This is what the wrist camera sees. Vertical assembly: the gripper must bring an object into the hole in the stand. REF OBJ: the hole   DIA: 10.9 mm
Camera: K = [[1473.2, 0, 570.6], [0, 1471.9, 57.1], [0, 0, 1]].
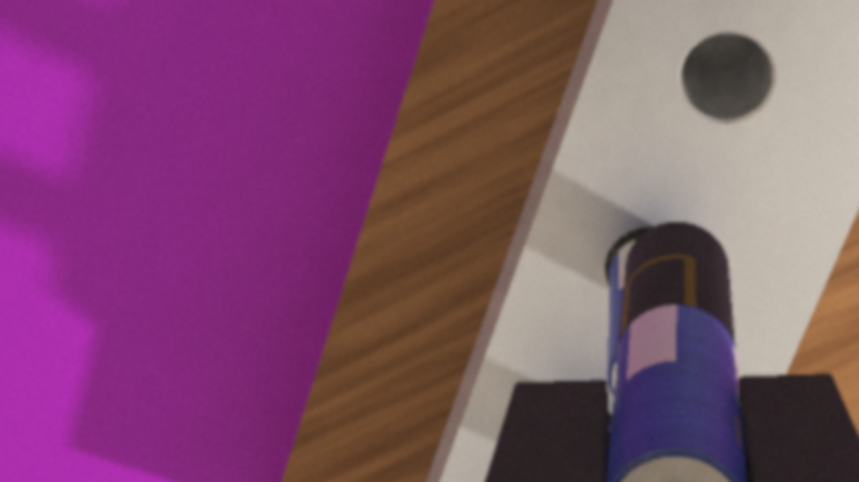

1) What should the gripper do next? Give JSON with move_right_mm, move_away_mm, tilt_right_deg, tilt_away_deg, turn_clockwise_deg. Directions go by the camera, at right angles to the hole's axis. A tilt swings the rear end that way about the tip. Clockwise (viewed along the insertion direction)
{"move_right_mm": 8.1, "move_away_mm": -8.2, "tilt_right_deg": 2, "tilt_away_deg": 4, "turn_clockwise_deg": 0}
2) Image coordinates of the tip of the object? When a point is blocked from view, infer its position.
(677, 268)
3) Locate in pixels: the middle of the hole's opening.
(726, 77)
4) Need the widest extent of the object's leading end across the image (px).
100
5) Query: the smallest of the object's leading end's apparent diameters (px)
91
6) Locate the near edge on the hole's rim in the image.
(721, 34)
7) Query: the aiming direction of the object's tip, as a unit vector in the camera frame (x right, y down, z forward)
[0.07, -0.27, 0.96]
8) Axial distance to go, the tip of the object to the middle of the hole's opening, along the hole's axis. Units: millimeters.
31 mm
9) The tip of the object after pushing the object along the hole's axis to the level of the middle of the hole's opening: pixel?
(668, 149)
